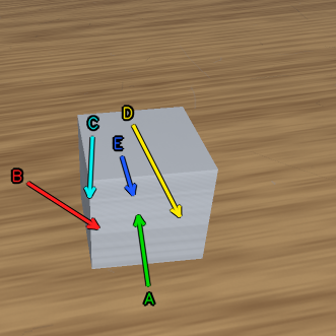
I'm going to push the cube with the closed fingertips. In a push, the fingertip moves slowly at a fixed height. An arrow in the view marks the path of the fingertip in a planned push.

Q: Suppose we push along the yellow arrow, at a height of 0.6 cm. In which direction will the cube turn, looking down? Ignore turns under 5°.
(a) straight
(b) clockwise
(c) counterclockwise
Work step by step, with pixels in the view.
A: The push goes from [133, 125] to [179, 215].
In the view, it goes mostly down.
The center of mass is at [138, 185]. Projected to the push's height, it's at [137, 215].
The push's line passes right of the center of mass.
Pushing down, right of the center of mass, turns it clockwise.
Answer: b
